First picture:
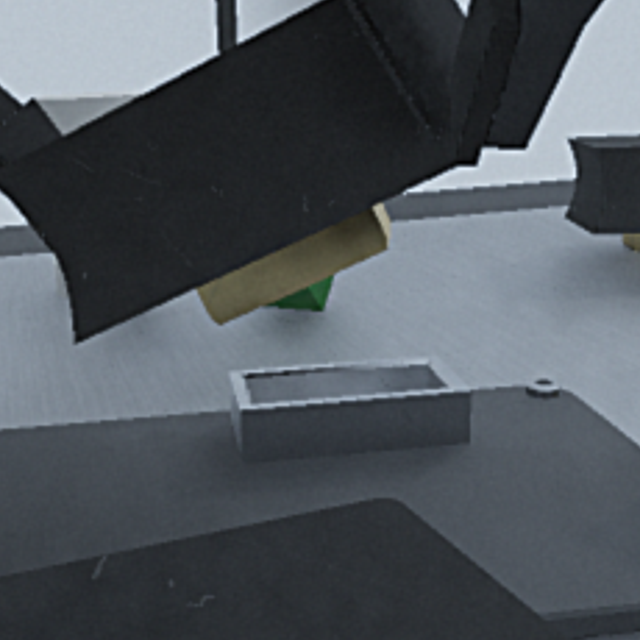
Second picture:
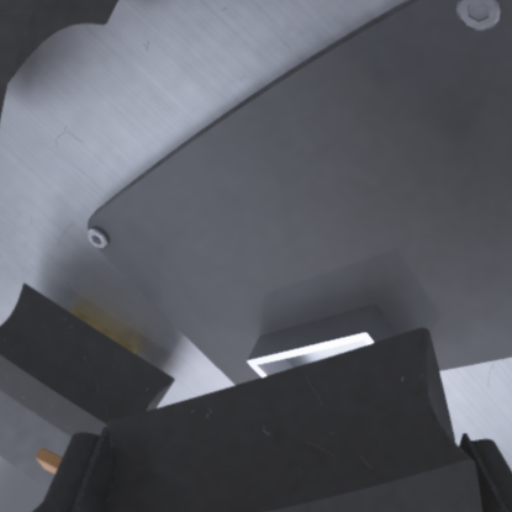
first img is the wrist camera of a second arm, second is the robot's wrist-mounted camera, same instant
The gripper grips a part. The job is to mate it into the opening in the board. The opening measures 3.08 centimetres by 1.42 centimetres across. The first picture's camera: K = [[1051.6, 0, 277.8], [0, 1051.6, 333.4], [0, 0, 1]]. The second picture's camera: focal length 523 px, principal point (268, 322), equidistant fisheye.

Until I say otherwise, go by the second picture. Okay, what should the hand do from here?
Swing the part's back end 19° left and 15° farther from the camera, pivoting on its leading end. Twist it 16° counterclockwise, as seen from its back end. Shift the part 5 mm right and 14 mm farther from the camera. Then push it straight in.
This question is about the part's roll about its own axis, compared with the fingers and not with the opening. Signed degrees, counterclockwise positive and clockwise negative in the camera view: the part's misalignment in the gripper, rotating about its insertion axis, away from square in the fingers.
25°
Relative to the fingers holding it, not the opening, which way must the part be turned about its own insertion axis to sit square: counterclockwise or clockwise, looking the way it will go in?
Clockwise
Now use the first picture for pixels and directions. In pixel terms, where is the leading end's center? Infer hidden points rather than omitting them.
(306, 279)
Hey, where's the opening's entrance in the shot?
(344, 380)
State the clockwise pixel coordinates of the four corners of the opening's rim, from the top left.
(244, 374), (427, 360), (451, 386), (253, 403)
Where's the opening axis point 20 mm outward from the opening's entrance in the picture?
(341, 257)
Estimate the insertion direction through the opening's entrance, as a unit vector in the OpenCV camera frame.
[0.04, 0.96, 0.27]
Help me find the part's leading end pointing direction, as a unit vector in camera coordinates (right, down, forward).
[0.44, 0.87, 0.20]
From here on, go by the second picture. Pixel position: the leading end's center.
(285, 406)
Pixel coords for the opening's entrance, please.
(324, 374)
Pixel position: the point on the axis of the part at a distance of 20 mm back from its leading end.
(289, 496)
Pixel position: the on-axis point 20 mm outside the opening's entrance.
(295, 447)
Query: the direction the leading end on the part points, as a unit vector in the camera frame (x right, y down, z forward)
[-0.01, -0.63, 0.78]
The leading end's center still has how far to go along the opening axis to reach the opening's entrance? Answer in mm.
20 mm
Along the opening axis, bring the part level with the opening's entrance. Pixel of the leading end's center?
(317, 330)
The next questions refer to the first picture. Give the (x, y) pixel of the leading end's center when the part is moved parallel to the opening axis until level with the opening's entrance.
(311, 412)
